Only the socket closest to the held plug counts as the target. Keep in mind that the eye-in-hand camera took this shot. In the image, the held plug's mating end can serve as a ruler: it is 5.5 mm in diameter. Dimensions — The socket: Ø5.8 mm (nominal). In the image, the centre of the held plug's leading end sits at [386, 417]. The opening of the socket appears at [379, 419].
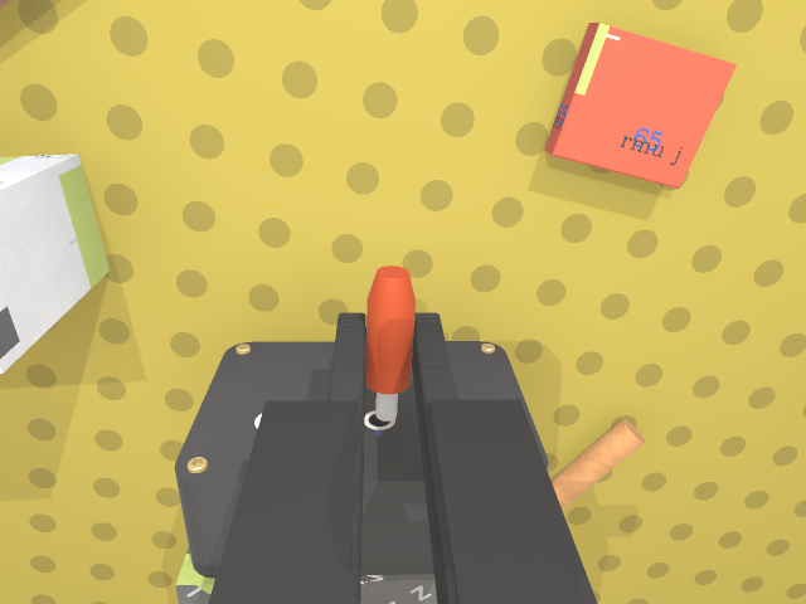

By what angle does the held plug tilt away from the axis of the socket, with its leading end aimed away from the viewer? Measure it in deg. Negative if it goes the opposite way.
0
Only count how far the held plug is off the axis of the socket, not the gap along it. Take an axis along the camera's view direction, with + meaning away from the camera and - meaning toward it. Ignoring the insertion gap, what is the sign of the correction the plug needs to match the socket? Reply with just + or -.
-
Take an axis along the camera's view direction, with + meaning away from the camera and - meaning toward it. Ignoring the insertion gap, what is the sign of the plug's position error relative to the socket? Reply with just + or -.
+
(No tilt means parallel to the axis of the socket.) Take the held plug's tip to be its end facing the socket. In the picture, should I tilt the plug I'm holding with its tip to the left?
No
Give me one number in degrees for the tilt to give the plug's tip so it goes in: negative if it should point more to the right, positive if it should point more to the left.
-2°
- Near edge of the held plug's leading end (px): [386, 421]
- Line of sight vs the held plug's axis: 54 degrees
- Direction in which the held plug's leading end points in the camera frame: [-0.05, 0.90, 0.43]
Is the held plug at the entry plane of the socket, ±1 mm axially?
Yes
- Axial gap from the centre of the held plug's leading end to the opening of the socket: 0.2 mm
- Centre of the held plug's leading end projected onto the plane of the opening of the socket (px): [386, 417]
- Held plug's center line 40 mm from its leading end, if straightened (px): [387, 275]
